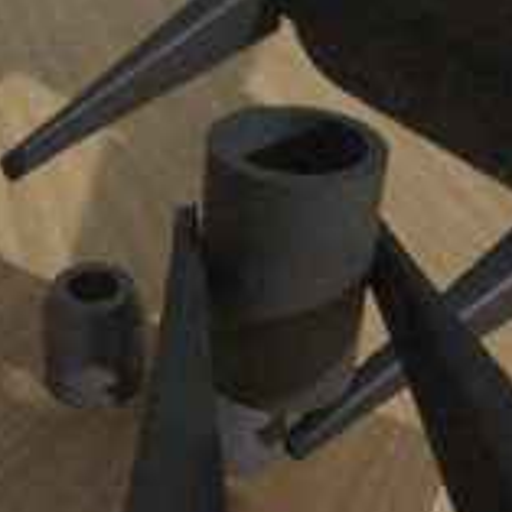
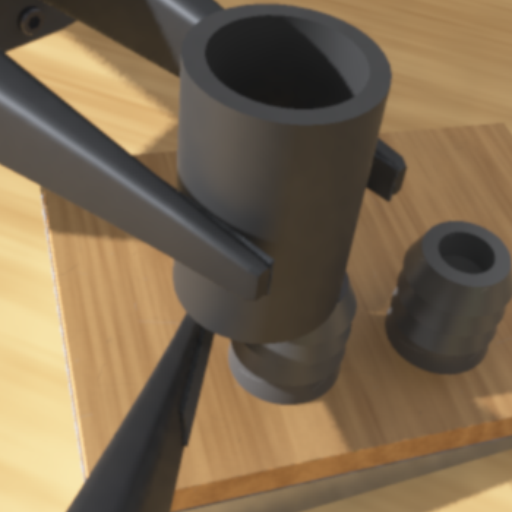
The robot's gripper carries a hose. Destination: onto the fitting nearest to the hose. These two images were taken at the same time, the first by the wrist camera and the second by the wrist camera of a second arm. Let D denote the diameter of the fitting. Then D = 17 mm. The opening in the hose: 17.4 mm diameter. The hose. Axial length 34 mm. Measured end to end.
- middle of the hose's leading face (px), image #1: [273, 358]
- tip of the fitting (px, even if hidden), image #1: [236, 343]
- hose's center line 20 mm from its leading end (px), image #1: [285, 239]
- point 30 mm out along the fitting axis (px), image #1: [251, 160]
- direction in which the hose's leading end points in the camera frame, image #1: [-0.01, 0.89, 0.45]
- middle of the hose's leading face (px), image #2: [257, 279]
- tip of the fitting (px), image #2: [300, 276]
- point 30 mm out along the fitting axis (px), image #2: [335, 93]
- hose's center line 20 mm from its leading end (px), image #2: [273, 164]
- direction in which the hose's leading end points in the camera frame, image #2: [-0.16, 0.70, 0.70]
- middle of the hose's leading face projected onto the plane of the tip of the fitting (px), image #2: [257, 280]
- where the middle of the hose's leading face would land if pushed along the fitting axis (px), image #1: [273, 359]
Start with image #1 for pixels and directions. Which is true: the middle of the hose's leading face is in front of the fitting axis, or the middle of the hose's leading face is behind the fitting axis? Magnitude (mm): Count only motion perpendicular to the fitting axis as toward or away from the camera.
in front, 2.6 mm
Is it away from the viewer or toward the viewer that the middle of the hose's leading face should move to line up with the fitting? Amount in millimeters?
away, 2.6 mm
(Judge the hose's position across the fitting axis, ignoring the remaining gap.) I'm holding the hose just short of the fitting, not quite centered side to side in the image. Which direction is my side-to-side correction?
Leftward.
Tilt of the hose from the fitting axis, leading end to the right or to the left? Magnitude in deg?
0°
